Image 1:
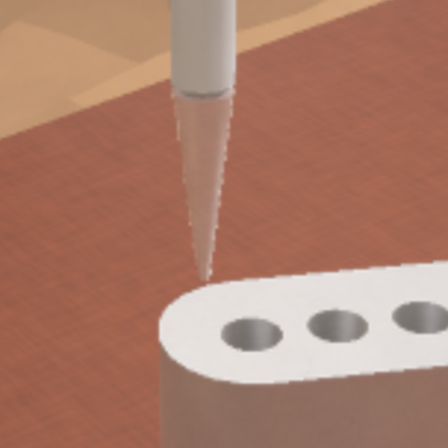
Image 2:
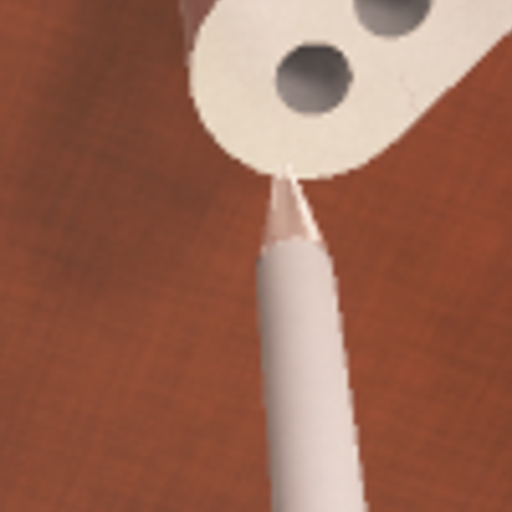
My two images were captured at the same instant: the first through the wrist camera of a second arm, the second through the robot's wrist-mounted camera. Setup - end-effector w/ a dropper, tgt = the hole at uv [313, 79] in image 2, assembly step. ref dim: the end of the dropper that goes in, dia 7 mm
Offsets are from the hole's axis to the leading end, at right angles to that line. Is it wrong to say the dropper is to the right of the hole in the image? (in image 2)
Yes

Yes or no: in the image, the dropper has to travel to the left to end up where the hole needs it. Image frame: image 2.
No

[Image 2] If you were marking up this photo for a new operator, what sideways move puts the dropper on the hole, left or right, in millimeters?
Right, 4.9 mm

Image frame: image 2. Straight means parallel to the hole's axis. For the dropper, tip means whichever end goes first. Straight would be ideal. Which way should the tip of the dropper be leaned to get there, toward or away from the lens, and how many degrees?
Toward the lens, 3°

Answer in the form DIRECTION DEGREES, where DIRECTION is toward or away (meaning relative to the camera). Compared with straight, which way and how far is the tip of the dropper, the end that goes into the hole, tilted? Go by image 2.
away 3

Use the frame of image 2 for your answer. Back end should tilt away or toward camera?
away

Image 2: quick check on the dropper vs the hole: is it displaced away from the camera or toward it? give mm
away from the camera, 4.3 mm

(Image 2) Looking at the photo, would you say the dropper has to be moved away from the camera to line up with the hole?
No

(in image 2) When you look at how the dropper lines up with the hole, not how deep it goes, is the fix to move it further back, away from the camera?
No

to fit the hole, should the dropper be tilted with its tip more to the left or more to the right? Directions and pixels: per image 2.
left
